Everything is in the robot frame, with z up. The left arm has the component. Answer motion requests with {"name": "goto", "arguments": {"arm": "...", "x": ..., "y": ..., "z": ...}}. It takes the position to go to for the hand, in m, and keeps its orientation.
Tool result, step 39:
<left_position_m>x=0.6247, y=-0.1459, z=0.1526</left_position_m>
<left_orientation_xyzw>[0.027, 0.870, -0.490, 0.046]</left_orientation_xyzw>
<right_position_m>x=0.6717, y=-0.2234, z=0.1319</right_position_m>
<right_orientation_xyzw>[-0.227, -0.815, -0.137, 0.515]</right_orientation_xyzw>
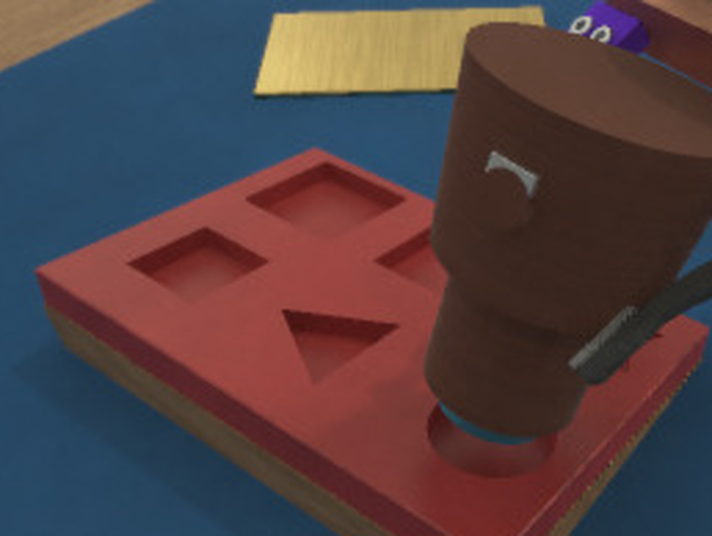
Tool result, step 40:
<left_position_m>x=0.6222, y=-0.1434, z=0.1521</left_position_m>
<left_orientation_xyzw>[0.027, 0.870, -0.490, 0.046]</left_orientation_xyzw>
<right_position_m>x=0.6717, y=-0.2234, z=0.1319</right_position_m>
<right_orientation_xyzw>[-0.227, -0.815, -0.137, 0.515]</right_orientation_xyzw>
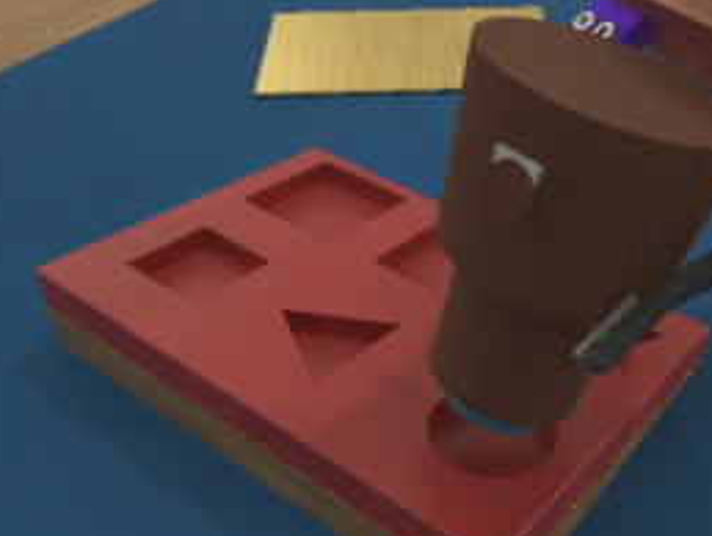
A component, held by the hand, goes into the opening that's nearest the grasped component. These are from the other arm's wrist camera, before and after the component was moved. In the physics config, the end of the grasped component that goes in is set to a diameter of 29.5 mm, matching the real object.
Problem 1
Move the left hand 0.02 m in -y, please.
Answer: {"name": "goto", "arguments": {"arm": "left", "x": 0.6222, "y": -0.1634, "z": 0.1521}}
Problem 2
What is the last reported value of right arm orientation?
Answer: [-0.227, -0.815, -0.137, 0.515]
